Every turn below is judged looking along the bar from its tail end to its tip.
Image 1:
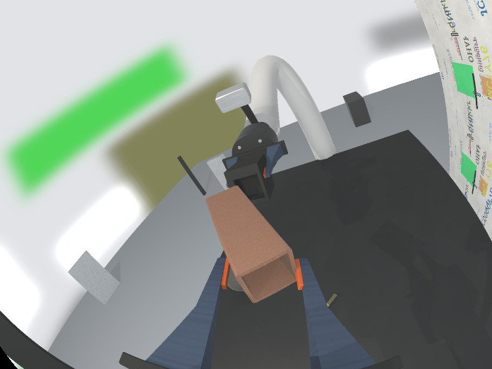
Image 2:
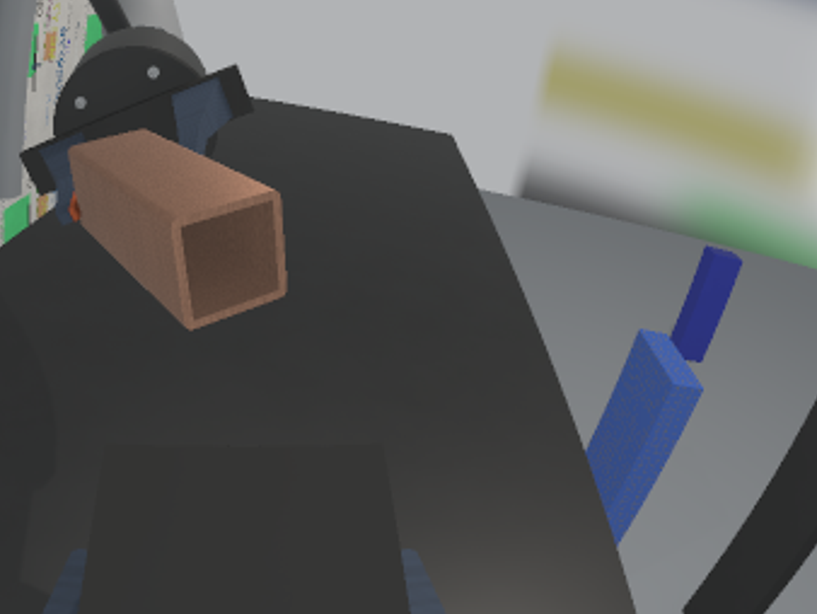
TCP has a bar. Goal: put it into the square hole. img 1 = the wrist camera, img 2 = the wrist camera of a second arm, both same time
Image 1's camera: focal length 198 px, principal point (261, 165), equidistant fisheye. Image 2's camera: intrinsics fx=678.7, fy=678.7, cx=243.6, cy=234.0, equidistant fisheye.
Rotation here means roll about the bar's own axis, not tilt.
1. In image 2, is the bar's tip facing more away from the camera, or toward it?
toward
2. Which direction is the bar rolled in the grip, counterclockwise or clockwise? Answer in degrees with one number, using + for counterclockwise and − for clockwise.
+17
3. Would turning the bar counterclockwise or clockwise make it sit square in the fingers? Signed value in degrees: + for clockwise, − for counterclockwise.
+17
